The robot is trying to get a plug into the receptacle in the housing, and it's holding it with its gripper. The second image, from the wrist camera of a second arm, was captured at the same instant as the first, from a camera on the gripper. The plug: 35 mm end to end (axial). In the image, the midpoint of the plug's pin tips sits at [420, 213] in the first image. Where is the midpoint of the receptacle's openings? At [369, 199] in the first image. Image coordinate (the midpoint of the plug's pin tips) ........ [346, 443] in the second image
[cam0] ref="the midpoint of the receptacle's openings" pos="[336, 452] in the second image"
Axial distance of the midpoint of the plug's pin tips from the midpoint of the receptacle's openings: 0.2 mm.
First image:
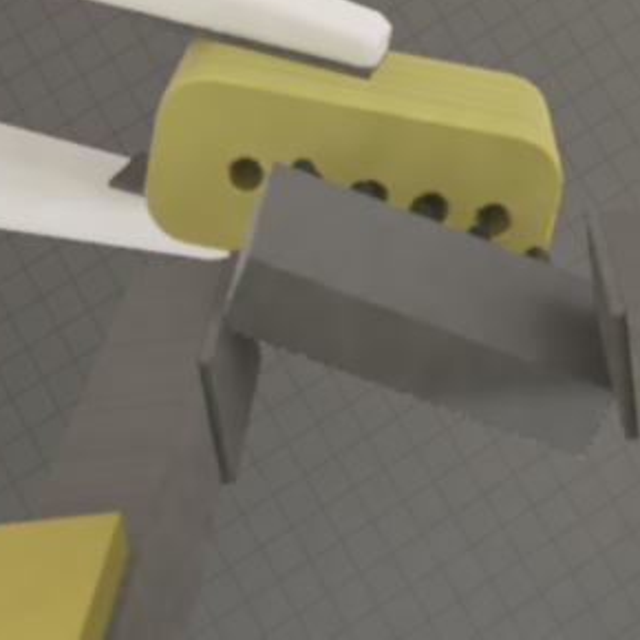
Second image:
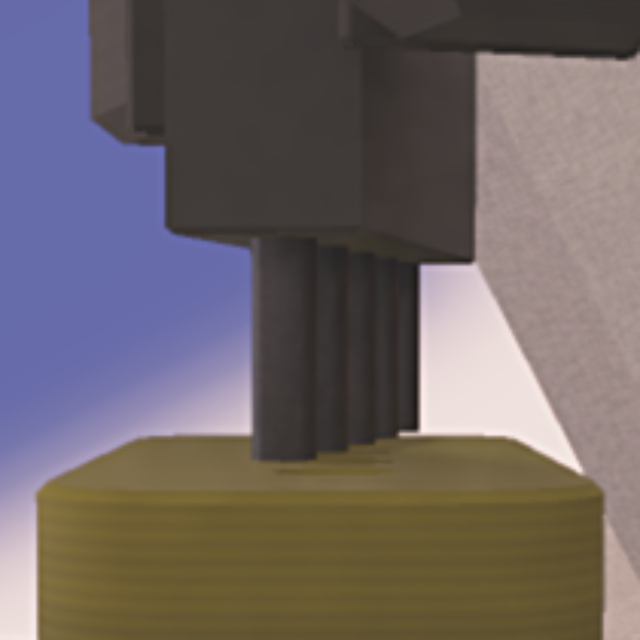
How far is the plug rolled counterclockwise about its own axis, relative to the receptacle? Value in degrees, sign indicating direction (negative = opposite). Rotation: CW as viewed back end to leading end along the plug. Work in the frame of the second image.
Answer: -11

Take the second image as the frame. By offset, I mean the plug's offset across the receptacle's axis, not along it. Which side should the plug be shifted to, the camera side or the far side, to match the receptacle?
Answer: The camera side, 7 mm.

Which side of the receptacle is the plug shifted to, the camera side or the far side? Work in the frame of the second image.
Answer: The far side, 7 mm.
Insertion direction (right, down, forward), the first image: [0.02, -0.27, 0.96]
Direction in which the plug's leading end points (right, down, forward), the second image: [0.00, 1.00, 0.07]

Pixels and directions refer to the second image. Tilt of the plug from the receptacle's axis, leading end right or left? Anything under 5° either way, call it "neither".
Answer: neither
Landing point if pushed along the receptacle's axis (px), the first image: [420, 213]
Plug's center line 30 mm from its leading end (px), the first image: [419, 336]
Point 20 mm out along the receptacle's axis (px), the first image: [363, 275]
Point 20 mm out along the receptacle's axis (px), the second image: [336, 60]

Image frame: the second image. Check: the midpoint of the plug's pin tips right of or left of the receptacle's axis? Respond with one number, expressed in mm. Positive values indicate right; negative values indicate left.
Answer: +1
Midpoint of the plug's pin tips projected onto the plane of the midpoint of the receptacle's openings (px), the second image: [346, 446]
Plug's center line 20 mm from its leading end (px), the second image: [346, 73]

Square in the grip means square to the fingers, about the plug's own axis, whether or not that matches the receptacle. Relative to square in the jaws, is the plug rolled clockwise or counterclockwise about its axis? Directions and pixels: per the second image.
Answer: Clockwise

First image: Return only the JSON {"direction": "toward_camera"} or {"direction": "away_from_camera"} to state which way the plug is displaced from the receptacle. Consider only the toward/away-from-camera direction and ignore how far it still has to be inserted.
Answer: {"direction": "away_from_camera"}
